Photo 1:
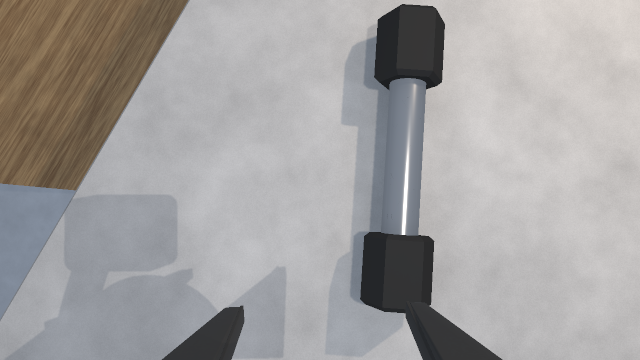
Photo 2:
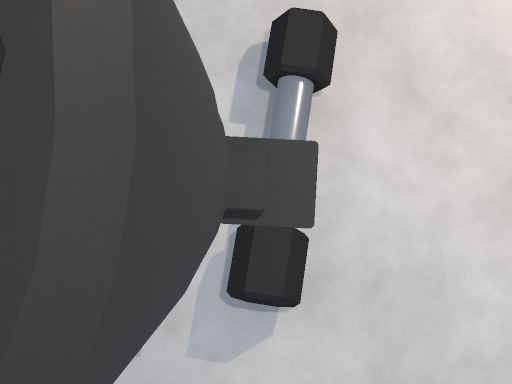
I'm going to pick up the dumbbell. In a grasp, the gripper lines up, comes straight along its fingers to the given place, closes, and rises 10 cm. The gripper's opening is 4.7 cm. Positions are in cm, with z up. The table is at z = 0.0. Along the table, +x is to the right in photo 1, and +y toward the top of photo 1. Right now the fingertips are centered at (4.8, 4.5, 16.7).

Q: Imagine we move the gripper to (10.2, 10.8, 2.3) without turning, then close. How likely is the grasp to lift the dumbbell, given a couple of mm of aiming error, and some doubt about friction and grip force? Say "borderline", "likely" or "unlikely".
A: borderline
